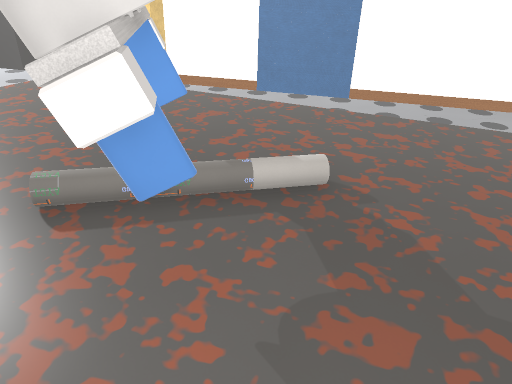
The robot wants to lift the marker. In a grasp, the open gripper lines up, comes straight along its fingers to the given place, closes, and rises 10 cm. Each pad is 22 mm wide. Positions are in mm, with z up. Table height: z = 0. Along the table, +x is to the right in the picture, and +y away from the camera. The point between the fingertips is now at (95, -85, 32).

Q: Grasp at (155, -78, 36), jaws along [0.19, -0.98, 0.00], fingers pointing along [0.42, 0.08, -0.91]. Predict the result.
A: The fingers miss it, and close on air.
